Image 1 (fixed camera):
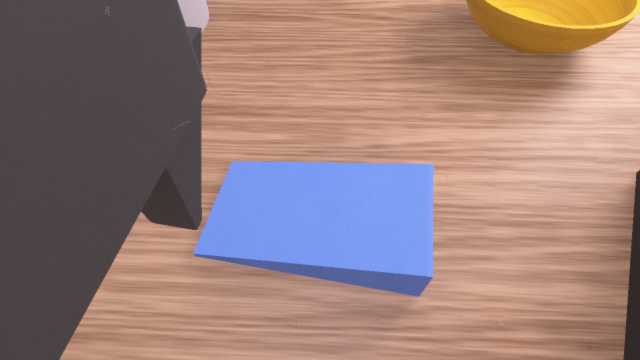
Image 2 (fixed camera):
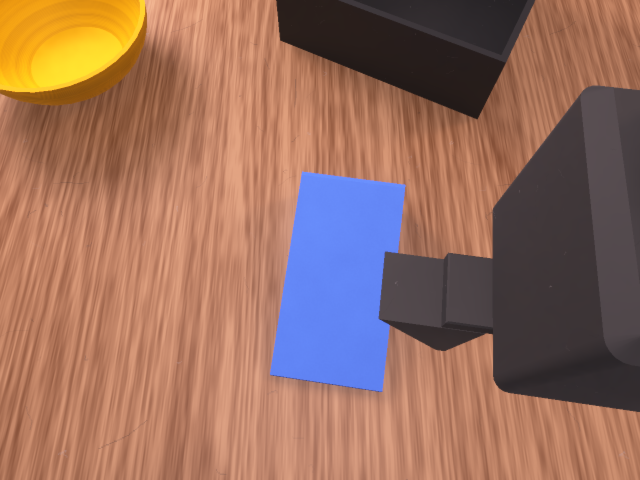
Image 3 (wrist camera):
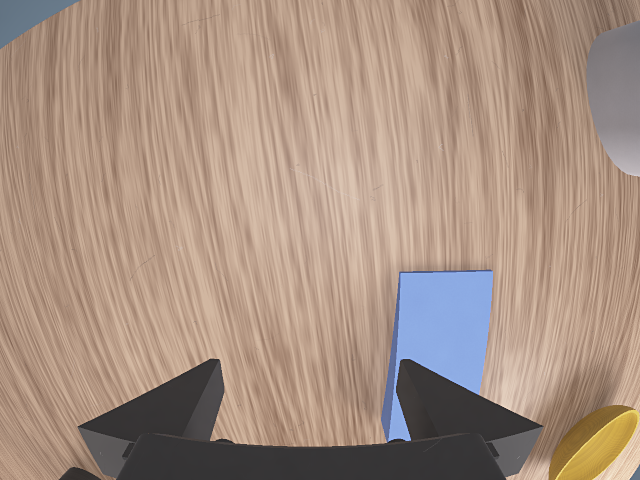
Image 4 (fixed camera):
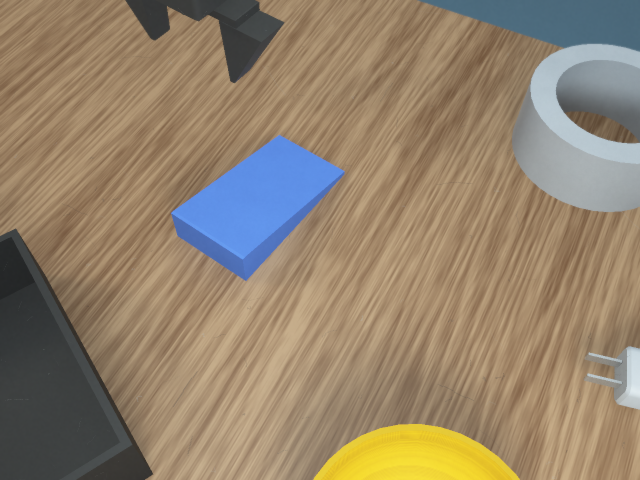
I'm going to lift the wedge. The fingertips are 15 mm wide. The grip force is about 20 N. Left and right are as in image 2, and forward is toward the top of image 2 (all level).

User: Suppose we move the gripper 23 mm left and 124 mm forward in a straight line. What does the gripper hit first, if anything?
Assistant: Nothing
